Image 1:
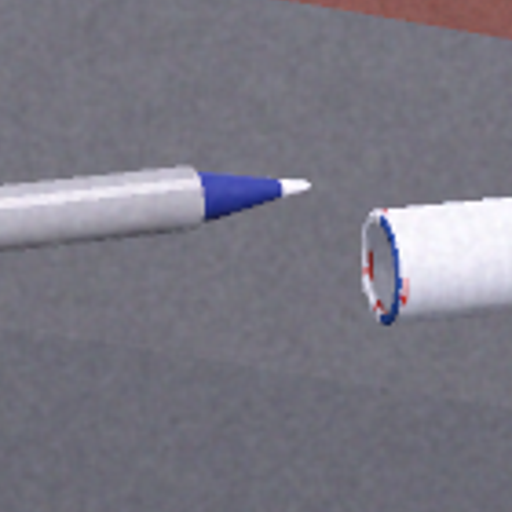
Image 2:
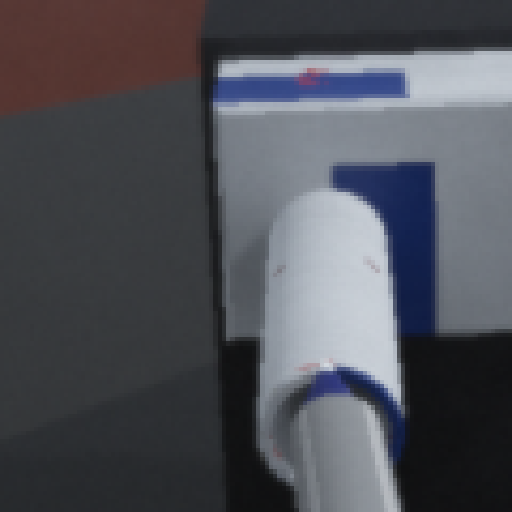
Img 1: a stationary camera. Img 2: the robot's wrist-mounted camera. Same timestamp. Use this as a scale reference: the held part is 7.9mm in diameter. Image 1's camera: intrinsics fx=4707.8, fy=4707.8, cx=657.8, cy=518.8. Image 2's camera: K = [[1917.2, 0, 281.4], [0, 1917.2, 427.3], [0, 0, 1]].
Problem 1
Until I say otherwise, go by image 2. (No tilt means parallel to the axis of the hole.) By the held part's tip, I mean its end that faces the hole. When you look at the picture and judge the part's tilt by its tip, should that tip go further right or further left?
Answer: The tip should go further right.
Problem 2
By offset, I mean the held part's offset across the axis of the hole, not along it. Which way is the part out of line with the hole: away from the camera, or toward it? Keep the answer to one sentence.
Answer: It is out of line toward the camera.
